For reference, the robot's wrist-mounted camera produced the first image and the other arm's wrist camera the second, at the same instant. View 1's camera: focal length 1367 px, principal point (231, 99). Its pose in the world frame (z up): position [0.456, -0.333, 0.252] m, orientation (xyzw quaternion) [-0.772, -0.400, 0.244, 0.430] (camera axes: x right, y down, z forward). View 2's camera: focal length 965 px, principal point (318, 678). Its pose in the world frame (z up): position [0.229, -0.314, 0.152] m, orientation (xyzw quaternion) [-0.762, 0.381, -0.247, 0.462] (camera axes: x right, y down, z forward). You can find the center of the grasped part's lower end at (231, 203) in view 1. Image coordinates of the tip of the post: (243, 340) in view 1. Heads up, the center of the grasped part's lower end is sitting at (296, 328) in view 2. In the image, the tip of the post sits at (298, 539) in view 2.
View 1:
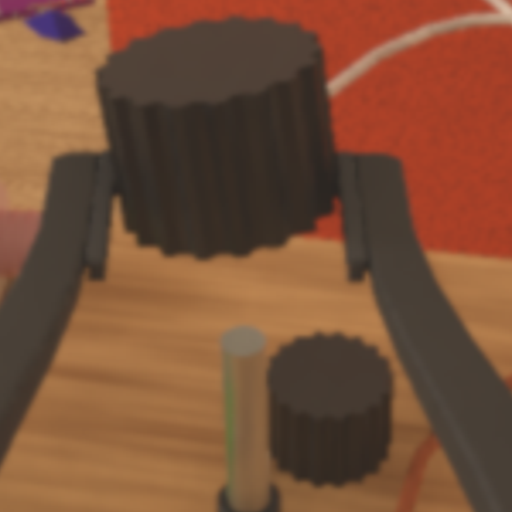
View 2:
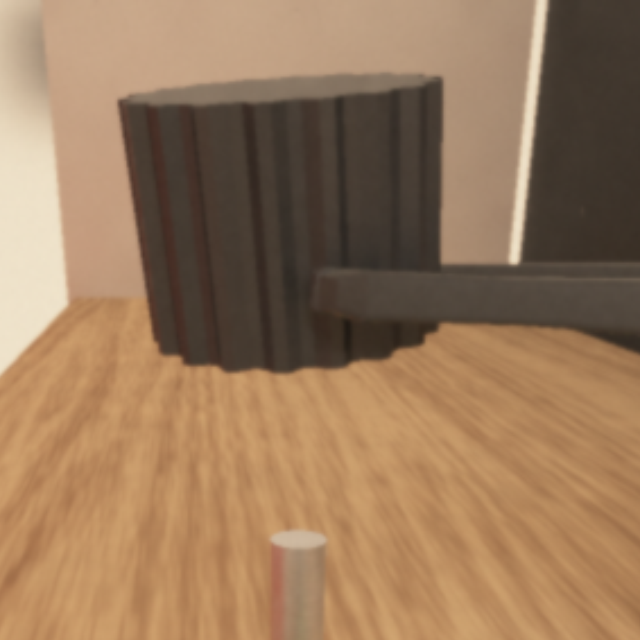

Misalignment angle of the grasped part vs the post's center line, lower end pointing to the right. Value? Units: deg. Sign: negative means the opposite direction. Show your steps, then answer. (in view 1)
Lower end at (231, 203)
20 mm back along its center line: (211, 78)
If it were straight, that would be at (226, 84)
The difference has a component of 15.5 px to the left
At about 7.28 px/mm, that's 15.5 / 7.28 = 2.1 mm
Its top leans asin(2.1 / 20) = 6° that way, so its lower end points to the right
Answer: 6
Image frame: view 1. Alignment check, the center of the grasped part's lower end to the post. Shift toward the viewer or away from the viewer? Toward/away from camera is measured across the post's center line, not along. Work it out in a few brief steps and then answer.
View 1: lower end at (231, 203), post at (243, 340)
View 2: lower end at (296, 328), post at (298, 539)
Let g be the gap along the axis, d the offset away from view 1's camera, and s the offset to the right in view 1
s ≈ -0.9 mm
In view 1 it looks 19.6 mm out along the axis: 0.76 g + 0.65 d = 19.6
In view 2 it looks -0.6 mm across the axis (right is positive): -0.94 d - 0.35 s = -0.6
Solving: g = 25.0 mm, d = 1.0 mm
Answer: toward
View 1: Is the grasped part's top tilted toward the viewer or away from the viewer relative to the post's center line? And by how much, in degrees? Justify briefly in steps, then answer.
If it were straight, the grasped part would be seen about 55° from end-on
It's seen about 62° from end-on
Its top leans 62 - 55 = 7° away from the viewer, so its lower end points toward the viewer
Answer: away, 7°
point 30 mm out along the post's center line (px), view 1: (236, 178)
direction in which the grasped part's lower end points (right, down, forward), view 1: [0.14, 0.91, 0.40]
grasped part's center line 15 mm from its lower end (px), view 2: (286, 178)
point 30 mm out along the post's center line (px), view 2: (302, 279)
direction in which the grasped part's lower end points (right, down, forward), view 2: [0.05, 0.82, 0.57]
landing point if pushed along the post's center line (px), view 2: (293, 542)
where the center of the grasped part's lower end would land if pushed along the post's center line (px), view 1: (236, 336)
